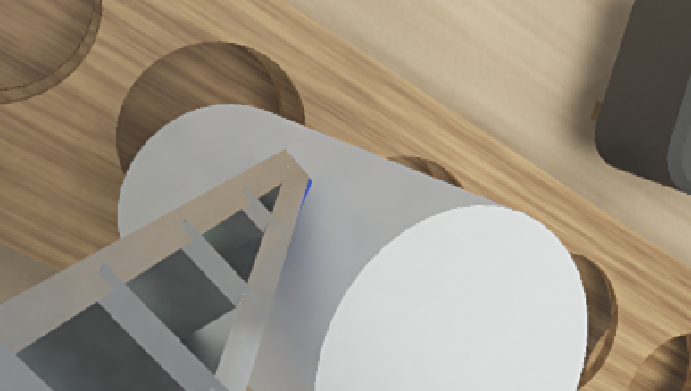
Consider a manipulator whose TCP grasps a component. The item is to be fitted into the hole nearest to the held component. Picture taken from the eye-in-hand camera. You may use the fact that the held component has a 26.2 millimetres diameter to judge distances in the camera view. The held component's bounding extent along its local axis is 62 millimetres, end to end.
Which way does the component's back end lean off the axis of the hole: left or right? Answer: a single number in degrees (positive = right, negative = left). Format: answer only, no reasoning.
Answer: 8
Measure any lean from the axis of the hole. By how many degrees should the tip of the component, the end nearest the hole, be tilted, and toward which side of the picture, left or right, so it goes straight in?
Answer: 8° to the right
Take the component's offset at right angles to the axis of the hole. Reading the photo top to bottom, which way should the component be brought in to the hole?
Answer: Toward the top
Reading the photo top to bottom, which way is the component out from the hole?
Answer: Toward the bottom
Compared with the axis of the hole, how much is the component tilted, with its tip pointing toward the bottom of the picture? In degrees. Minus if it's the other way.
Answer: -1
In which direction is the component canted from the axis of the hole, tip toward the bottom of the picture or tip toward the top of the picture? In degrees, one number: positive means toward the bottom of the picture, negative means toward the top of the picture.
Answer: -1
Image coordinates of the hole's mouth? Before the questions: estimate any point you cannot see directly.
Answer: (214, 132)
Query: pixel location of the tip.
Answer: (220, 201)
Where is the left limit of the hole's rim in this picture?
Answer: (115, 140)
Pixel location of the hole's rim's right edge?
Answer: (305, 125)
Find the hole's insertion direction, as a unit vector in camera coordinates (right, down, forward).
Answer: [-0.47, -0.08, 0.88]
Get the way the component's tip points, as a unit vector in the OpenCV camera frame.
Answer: [-0.58, -0.09, 0.81]
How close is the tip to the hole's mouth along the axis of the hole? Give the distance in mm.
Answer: Hard to tell from nearly end-on: roughly 11 to 29 mm. A side view would help.
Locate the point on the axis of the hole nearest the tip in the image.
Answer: (248, 161)
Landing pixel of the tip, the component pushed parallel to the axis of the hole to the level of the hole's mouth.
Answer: (190, 167)
